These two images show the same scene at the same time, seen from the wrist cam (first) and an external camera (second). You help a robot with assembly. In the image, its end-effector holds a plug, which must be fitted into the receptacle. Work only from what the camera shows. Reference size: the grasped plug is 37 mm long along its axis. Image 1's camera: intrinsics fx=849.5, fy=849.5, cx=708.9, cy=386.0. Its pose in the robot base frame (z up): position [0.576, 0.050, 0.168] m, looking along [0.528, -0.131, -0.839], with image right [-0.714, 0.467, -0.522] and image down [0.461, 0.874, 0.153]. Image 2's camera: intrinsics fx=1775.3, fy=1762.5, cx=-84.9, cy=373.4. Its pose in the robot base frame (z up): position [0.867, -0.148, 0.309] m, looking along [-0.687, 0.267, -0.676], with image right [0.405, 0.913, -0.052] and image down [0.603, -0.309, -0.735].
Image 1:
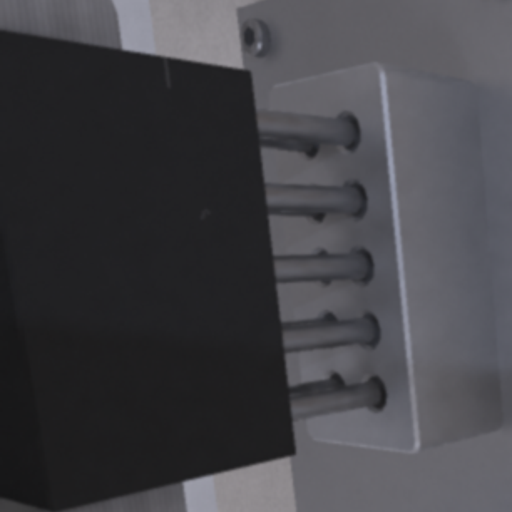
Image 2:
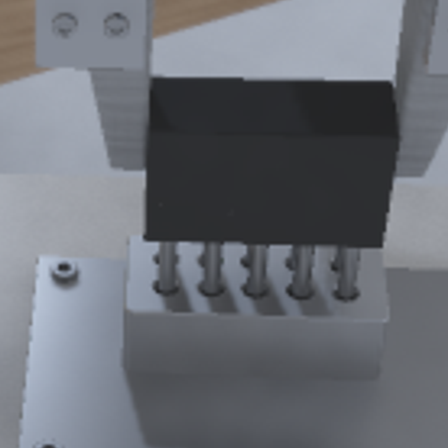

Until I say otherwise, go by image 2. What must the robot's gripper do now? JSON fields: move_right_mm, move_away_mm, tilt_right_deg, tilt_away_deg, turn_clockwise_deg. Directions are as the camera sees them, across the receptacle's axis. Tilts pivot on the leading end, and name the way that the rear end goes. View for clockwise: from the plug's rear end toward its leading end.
{"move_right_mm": 0.0, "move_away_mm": 0.0, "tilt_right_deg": 0, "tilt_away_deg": 0, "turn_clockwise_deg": 0}
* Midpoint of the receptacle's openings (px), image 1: x=340, y=266
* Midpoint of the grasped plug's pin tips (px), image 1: x=339, y=266
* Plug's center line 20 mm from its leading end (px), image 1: x=173, y=273
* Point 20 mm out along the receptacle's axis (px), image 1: x=174, y=273
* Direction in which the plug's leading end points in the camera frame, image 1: [0.52, -0.15, 0.84]
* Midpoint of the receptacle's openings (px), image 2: x=254, y=275
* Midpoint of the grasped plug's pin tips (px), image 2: x=254, y=275
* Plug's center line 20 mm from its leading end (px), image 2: x=263, y=187
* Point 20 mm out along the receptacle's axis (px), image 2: x=263, y=188
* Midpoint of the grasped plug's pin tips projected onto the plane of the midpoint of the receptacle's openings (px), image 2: x=254, y=275
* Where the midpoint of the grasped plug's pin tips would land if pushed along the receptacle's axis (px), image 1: x=340, y=266
